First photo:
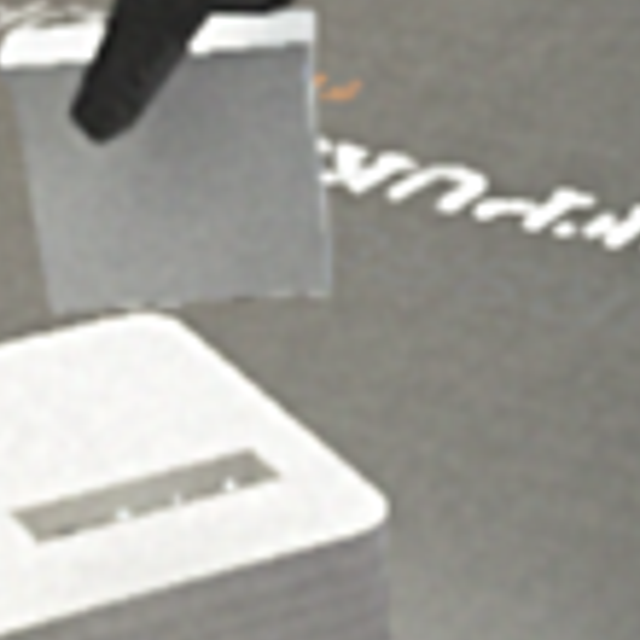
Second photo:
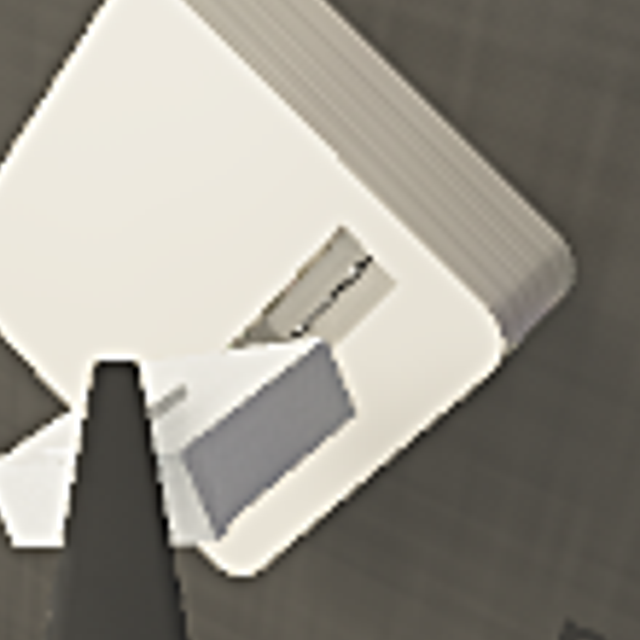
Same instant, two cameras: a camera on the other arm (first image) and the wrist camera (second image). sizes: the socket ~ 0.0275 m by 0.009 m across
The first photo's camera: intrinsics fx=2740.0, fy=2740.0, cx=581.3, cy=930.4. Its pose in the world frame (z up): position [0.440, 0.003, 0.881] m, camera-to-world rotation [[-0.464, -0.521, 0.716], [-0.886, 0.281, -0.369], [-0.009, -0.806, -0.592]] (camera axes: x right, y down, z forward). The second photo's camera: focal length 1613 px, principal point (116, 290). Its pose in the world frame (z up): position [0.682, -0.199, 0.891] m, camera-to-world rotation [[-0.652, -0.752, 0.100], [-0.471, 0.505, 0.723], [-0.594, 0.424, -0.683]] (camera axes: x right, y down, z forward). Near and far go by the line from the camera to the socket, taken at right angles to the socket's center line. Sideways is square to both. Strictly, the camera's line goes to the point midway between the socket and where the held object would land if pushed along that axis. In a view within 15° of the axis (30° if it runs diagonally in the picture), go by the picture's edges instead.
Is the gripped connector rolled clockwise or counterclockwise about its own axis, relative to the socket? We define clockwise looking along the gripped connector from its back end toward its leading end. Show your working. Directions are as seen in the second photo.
Across its leading end, its midline runs from (227, 349) to (258, 422)
Matched to the socket, that would run from (215, 355) to (270, 416)
So it's rolled about 28° clockwise
Answer: Clockwise
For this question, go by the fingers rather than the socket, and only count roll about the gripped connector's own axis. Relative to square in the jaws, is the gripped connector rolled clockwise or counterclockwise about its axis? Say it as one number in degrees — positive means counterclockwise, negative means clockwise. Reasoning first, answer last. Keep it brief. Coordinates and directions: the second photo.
Across its leading end, its midline runs from (227, 349) to (258, 422)
Square in the fingers, that would run from (244, 352) to (241, 418)
So it's rolled about 30° counterclockwise
Answer: 30
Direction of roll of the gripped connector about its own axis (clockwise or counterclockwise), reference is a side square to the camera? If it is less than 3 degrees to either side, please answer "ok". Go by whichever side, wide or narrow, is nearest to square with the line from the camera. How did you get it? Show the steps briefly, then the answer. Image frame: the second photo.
Across its leading end, its midline runs from (227, 349) to (258, 422)
Square to the camera, that would run from (217, 353) to (268, 418)
So it's rolled about 22° clockwise
Answer: Clockwise
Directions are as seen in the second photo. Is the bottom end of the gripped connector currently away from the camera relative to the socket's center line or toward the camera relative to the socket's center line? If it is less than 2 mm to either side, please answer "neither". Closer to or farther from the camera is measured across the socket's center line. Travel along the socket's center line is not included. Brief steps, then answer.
The second photo: leading end at (243, 385), socket at (305, 320)
The first photo: leading end at (194, 287), socket at (147, 494)
Let g be the gap along the axis, d the offset away from the second photo's camera, and s the offset downward in the second photo
s ≈ 1.0 mm
In the second photo it looks 9.3 mm out along the axis: 0.67 g + 0.74 d = 9.3
In the first photo it looks 19.5 mm out along the axis: 0.89 g - 0.13 d - 0.43 s = 19.5
Solving: g = 21.4 mm, d = -6.8 mm
Answer: Toward
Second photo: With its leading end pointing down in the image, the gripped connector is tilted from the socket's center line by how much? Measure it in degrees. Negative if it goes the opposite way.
2
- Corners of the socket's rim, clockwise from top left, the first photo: (4, 510), (251, 445), (288, 478), (37, 546)
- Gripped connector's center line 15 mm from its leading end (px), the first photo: (172, 136)
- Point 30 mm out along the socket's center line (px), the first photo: (115, 210)
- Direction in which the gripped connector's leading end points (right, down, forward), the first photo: [0.06, 0.82, 0.58]
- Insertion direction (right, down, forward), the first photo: [0.01, 0.81, 0.59]
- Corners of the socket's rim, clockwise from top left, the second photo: (341, 224), (398, 283), (272, 407), (222, 354)
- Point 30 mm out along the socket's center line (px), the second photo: (155, 447)
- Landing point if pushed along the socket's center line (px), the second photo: (345, 298)
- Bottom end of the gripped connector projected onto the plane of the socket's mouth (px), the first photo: (213, 484)
